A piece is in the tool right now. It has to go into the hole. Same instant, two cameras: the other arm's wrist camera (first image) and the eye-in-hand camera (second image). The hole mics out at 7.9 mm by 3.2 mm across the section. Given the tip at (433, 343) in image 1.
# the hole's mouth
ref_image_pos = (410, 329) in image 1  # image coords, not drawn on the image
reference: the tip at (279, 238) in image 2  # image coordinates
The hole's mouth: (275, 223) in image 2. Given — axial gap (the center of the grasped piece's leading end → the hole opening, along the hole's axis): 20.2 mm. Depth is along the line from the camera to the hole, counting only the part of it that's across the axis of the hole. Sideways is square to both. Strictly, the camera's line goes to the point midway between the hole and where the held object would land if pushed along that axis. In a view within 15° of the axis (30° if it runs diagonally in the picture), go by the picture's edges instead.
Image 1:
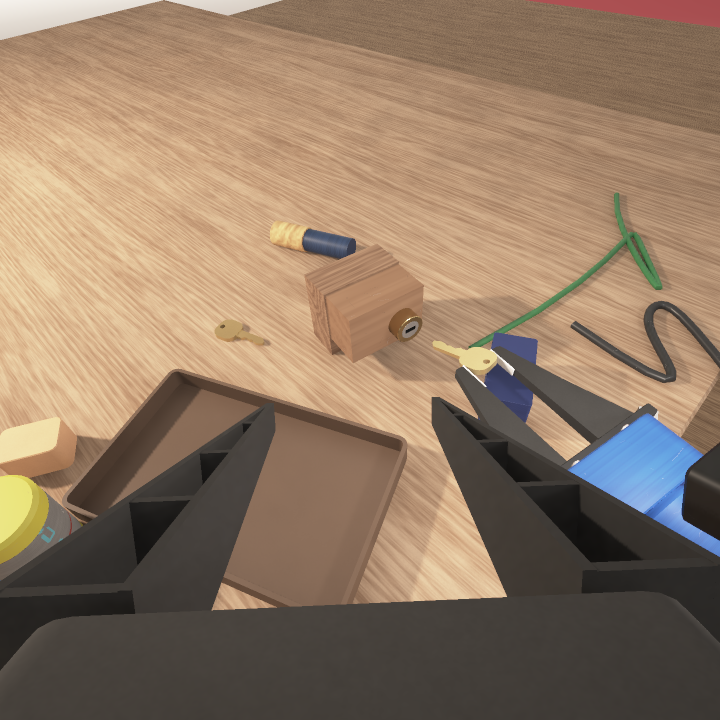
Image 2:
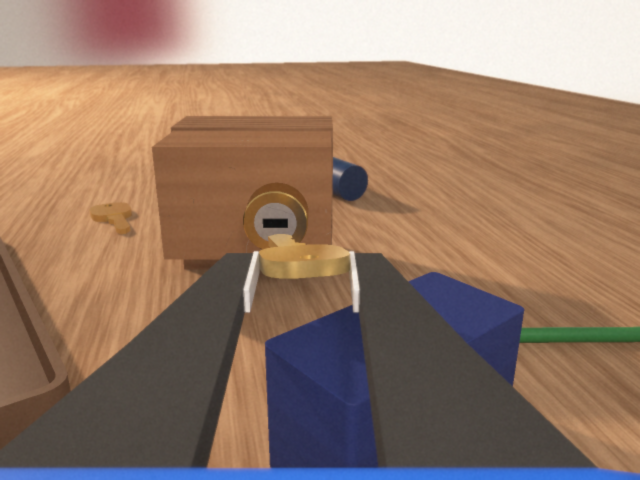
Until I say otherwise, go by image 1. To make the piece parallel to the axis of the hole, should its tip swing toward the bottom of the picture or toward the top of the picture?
up
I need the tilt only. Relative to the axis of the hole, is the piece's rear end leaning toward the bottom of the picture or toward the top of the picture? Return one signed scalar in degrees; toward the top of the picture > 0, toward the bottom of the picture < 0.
18
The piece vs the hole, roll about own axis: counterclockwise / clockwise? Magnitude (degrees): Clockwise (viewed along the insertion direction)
0 degrees
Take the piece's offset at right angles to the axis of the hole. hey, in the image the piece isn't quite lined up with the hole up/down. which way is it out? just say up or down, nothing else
up
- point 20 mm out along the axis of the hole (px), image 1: (429, 347)
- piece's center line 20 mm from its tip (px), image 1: (460, 353)
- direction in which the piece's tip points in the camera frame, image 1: [-0.70, -0.33, 0.63]
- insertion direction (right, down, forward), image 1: [-0.54, -0.61, 0.58]
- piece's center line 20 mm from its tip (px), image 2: (293, 250)
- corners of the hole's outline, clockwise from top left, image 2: (262, 218), (287, 218), (288, 227), (262, 227)
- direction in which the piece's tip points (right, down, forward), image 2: [-0.23, -0.15, 0.96]
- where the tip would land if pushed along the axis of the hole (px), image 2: (283, 215)
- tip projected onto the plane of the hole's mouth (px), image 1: (413, 325)
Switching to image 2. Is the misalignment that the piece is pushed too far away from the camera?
No
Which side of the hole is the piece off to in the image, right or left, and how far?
Right, 2.1 mm
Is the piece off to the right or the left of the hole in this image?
The right
